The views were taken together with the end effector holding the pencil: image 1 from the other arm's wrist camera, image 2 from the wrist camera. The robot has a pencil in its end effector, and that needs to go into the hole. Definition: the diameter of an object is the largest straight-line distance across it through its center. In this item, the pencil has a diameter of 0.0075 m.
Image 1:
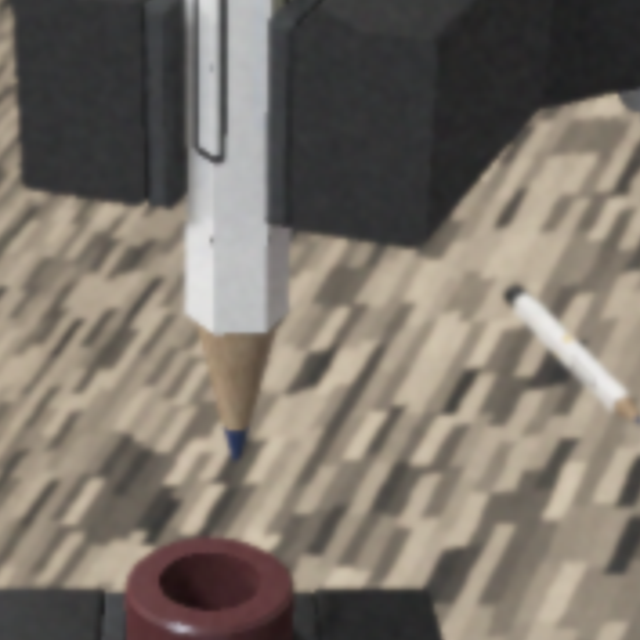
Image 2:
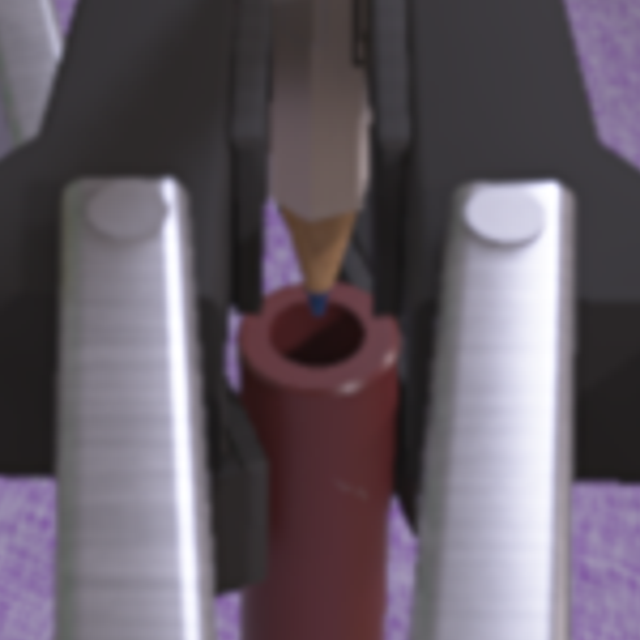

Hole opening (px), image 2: (317, 333)
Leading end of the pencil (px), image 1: (235, 458)
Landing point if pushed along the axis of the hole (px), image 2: (316, 385)
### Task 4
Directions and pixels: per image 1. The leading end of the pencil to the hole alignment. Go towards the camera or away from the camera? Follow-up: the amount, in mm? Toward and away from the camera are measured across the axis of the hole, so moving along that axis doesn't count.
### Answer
Towards, 5.5 mm
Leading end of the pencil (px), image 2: (317, 312)
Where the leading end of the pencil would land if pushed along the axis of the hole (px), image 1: (235, 541)
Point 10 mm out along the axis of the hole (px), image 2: (318, 239)
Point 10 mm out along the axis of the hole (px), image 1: (209, 470)
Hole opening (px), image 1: (209, 580)
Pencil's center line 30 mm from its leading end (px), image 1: (240, 85)
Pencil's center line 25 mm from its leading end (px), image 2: (320, 52)
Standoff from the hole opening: 7.8 mm
